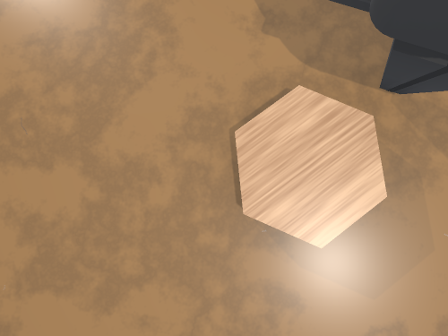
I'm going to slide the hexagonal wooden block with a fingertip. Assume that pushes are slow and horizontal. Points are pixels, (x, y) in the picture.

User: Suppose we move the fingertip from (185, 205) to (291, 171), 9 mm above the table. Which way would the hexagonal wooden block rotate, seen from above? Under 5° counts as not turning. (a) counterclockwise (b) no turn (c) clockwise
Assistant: b
